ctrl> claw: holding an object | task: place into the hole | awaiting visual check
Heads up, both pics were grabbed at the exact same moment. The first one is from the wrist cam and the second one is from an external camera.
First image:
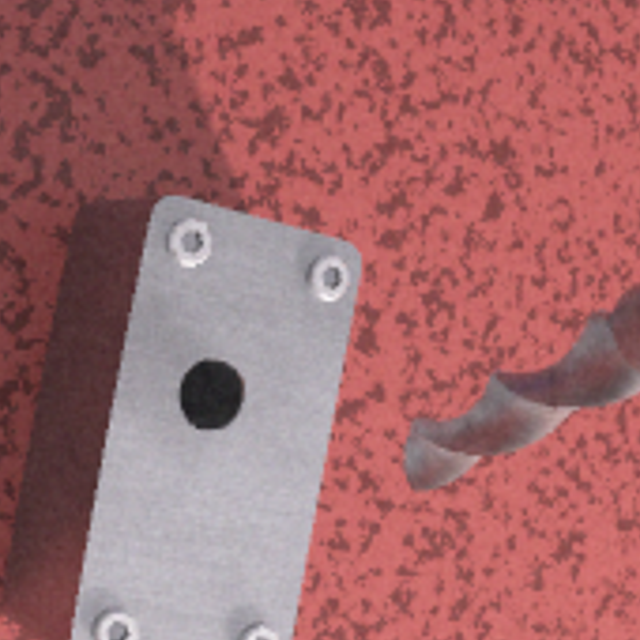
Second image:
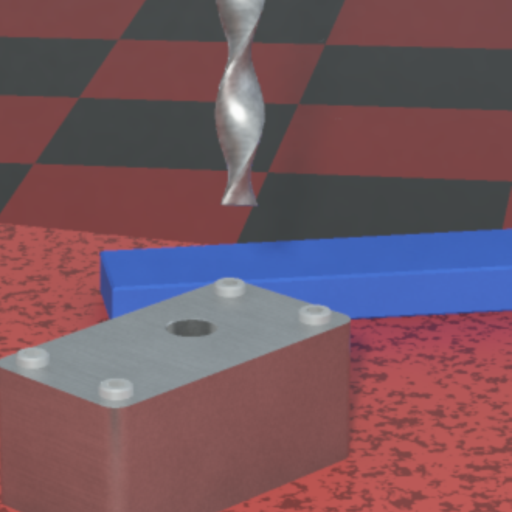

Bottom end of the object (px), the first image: (419, 456)
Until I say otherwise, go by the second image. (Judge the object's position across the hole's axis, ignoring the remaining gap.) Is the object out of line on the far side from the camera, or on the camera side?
On the camera side, 12.0 mm.
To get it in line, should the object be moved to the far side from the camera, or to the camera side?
To the far side from the camera, 12.0 mm.
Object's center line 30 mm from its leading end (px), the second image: (240, 33)
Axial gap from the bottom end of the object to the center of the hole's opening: 27.3 mm
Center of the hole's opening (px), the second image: (191, 327)
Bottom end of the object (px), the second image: (239, 205)
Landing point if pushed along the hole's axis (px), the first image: (303, 432)
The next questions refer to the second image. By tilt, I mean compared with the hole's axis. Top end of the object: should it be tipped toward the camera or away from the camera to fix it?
toward
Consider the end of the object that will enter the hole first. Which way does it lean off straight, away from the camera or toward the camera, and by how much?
Toward the camera, 22°
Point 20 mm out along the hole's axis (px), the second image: (190, 223)
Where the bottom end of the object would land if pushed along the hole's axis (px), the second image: (239, 351)
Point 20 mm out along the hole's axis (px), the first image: (289, 409)
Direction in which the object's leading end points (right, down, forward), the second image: [-0.01, 1.00, -0.04]
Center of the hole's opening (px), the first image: (212, 394)
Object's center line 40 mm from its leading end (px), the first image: (578, 372)
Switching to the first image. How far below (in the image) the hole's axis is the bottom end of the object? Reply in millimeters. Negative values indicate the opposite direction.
2.6
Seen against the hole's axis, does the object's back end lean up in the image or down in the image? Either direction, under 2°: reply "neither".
Up
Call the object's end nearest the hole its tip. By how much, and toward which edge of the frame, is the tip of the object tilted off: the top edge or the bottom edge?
16° toward the bottom edge
